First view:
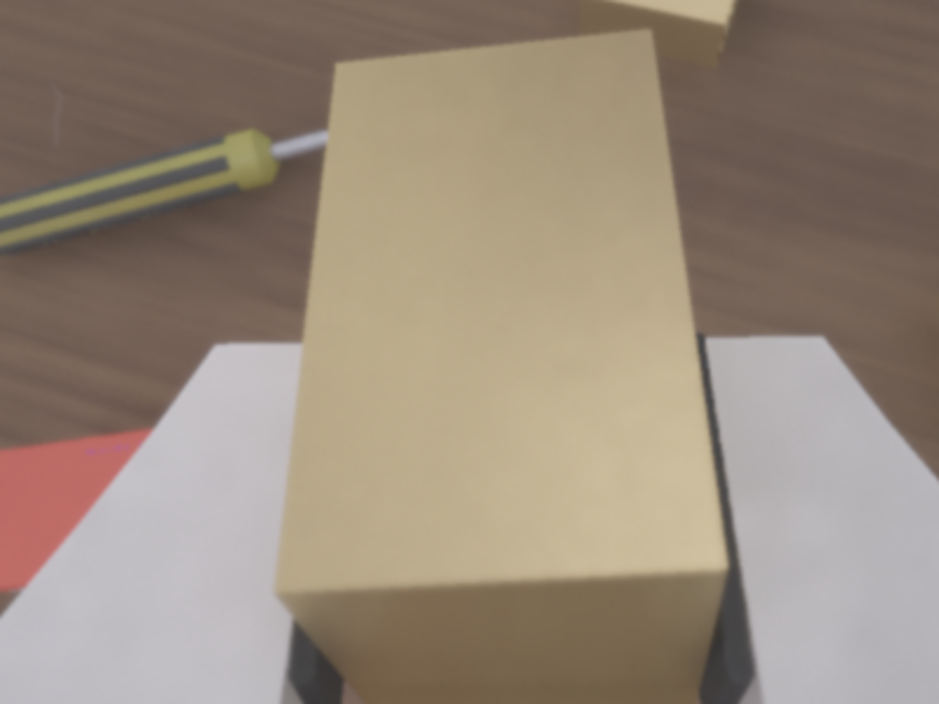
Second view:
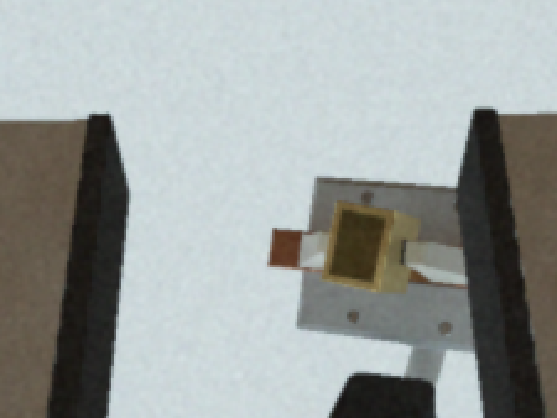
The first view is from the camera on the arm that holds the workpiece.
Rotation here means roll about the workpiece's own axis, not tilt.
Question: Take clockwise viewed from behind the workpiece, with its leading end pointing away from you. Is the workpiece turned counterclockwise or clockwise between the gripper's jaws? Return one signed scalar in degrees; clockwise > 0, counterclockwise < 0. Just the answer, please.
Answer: -5

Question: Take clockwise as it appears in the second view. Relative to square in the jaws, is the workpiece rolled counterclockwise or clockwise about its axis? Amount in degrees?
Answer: 5° clockwise
